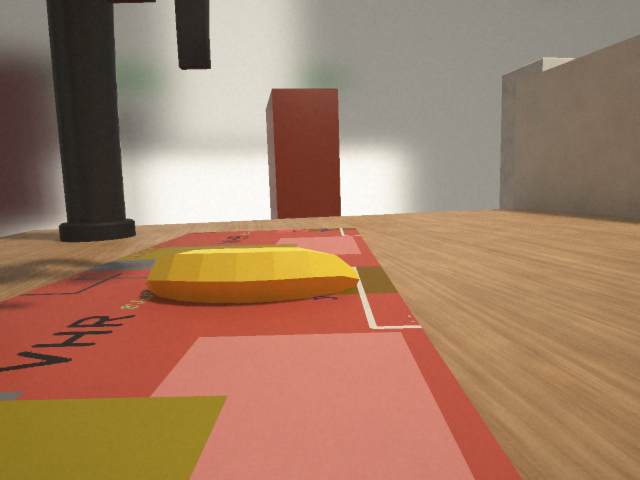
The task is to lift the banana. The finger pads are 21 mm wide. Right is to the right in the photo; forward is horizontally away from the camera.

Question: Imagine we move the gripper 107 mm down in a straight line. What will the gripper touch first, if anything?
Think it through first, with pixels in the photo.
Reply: Path of the gripper's tip: (169, 41) to (183, 228)
Height above the table: 143 mm to 36 mm
Nothing is in the way.
Answer: Nothing
